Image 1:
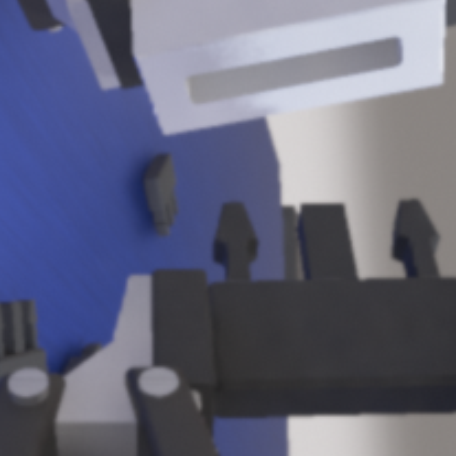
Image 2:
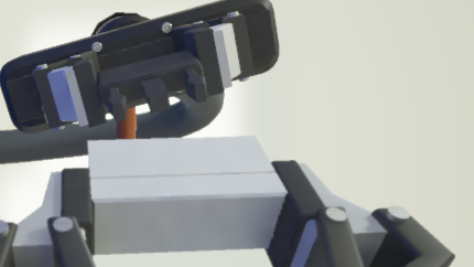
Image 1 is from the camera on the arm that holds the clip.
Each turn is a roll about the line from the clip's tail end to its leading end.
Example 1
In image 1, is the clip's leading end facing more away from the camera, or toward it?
away
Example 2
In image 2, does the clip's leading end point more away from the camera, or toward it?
toward
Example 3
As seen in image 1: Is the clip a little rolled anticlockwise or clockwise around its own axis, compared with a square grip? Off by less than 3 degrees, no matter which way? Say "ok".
ok
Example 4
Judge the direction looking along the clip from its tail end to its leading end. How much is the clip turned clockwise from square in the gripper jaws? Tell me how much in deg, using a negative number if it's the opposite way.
-2
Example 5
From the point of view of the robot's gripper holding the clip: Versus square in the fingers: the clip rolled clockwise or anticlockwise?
anticlockwise
